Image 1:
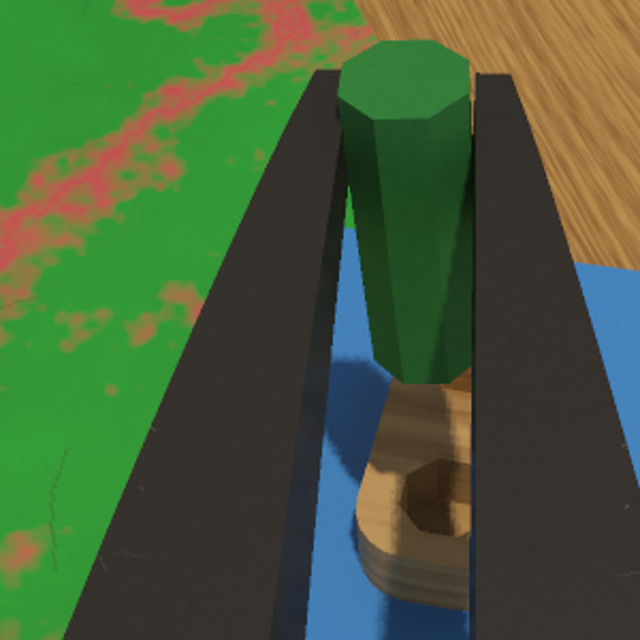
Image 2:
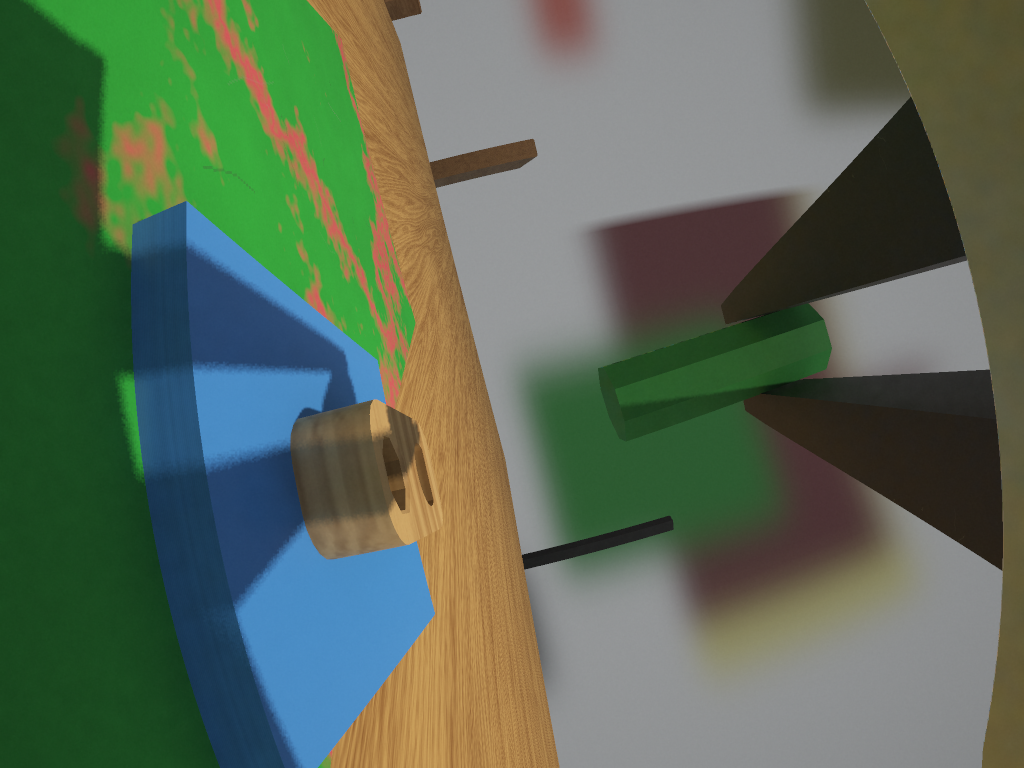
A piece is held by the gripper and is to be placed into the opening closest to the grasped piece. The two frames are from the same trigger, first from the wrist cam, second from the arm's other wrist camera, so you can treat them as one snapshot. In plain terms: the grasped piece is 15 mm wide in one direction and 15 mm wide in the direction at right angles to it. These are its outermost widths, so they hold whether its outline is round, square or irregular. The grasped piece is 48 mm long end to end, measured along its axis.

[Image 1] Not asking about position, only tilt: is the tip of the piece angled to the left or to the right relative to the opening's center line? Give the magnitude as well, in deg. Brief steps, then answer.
Tip at [427, 343]
30 mm back along its center line: [413, 189]
If it were straight, that would be at [428, 190]
The difference has a component of 15.0 px to the left
At about 8.04 px/mm, that's 15.0 / 8.04 = 1.9 mm
Its back end leans asin(1.9 / 30) = 4° that way, so its tip points to the right
Final answer: Right, 4 deg
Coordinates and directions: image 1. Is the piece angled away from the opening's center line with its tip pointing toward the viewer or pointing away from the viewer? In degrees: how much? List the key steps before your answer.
If it were straight, the piece would be seen about 39° from end-on
It's seen about 40° from end-on
Its back end leans 40 - 39 = 1° away from the viewer, so its tip points toward the viewer
Final answer: Toward, 1 deg
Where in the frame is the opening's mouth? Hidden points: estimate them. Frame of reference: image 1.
[447, 494]
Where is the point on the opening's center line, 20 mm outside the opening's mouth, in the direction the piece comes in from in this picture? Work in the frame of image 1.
[448, 429]
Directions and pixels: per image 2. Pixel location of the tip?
[611, 404]
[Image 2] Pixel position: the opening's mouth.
[397, 472]
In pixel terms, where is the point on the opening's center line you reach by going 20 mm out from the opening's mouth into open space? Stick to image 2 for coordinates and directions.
[492, 449]
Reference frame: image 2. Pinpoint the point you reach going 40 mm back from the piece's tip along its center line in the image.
[782, 346]
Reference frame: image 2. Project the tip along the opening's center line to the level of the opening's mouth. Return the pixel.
[390, 458]
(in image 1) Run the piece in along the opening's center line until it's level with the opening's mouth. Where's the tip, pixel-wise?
[427, 506]
